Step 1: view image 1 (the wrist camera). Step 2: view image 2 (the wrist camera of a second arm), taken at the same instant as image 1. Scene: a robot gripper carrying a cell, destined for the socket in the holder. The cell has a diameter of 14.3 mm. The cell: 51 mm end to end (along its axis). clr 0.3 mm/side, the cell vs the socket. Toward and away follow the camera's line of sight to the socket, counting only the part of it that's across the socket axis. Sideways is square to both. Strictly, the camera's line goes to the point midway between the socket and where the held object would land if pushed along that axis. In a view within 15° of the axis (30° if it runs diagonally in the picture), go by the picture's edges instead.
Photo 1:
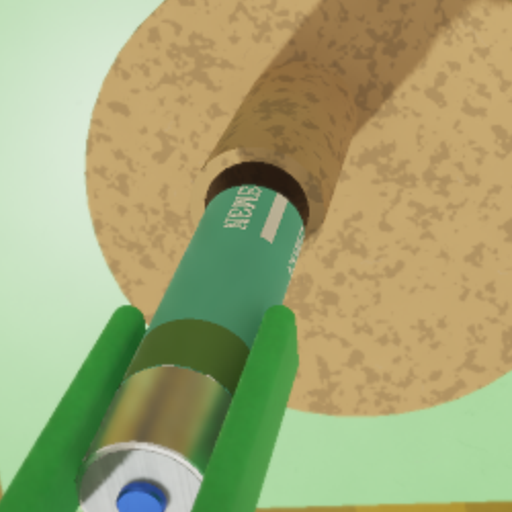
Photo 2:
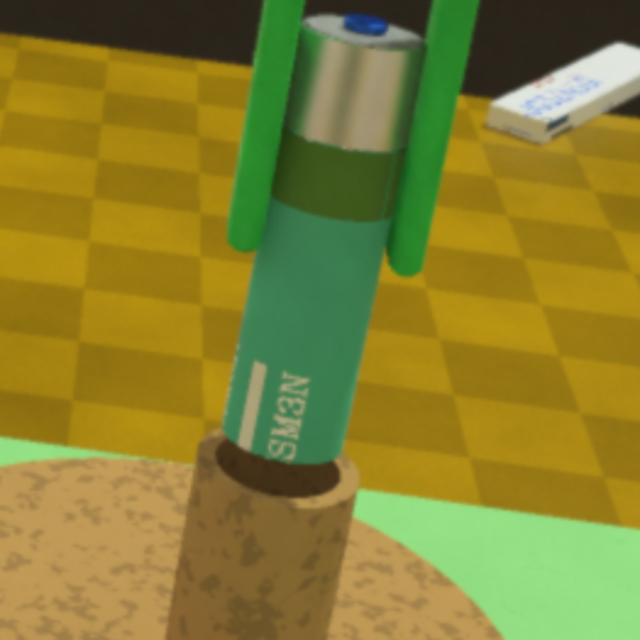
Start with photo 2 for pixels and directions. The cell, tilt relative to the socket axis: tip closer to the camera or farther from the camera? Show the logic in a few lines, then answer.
Tip at (281, 439)
50 mm back along its center line: (364, 31)
If it were straight, that would be at (356, 41)
The difference has a component of 14.0 px farther from the camera
At about 2.68 px/mm, that's 14.0 / 2.68 = 5.2 mm
Its back end leans asin(5.2 / 50) = 6° that way, so its tip points closer to the camera
=> closer
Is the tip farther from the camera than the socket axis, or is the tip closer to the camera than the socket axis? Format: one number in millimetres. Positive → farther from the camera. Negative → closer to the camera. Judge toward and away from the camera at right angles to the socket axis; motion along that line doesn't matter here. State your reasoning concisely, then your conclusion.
Photo 2: tip at (281, 439), socket at (277, 464)
Photo 1: tip at (254, 227), socket at (256, 208)
Let g be the gap along the axis, d the offset away from photo 2's camera, and s the offset to the right in photo 2
s ≈ -0.1 mm
In photo 2 it looks 2.9 mm out along the axis: 0.88 g + 0.48 d = 2.9
In photo 1 it looks 2.5 mm out along the axis: 0.48 g + 0.82 d + 0.31 s = 2.5
Solving: g = 2.4 mm, d = 1.7 mm
=> 1.7
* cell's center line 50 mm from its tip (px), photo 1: (143, 498)
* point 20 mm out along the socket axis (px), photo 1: (223, 279)
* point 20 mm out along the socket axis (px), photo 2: (306, 312)
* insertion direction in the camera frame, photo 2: [-0.10, 0.92, 0.37]
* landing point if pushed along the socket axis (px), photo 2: (277, 457)
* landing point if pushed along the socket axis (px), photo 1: (257, 219)
